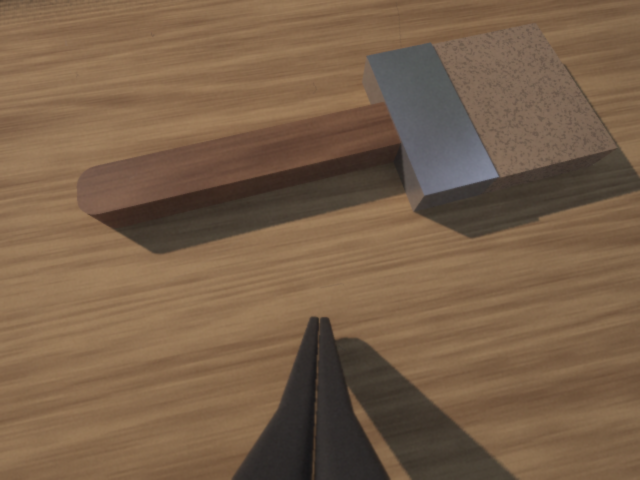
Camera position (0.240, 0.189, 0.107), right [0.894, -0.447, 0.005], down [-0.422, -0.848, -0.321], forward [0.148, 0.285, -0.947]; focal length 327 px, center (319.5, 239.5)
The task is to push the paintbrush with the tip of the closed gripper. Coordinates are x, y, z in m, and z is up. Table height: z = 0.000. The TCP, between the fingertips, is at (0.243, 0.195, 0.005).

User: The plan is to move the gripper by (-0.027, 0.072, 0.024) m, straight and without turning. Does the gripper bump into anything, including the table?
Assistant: No.

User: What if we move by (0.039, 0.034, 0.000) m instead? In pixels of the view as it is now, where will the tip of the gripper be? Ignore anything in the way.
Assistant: (376, 186)

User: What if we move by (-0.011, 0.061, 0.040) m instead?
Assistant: (162, 97)
